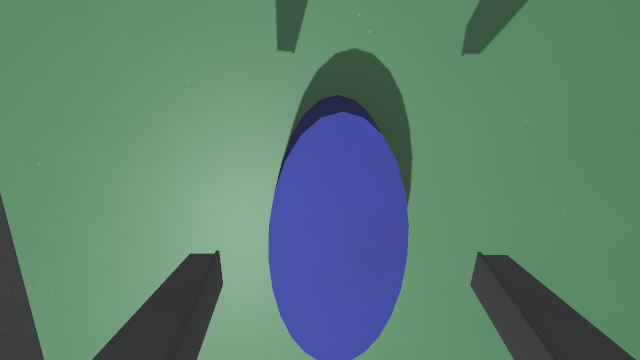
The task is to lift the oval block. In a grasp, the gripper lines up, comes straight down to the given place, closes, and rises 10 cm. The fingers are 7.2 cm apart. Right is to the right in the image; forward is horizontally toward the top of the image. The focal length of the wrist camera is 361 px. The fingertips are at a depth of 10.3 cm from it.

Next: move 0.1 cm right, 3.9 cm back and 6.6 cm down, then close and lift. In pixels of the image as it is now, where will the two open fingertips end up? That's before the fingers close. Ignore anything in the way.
[262, 248] and [408, 248]

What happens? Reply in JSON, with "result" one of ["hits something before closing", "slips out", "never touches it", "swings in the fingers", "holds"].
{"result": "holds"}

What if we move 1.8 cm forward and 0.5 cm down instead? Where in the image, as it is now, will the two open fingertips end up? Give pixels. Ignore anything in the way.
[219, 203] and [478, 205]

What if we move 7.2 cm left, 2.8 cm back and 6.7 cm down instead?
[111, 230] and [260, 231]
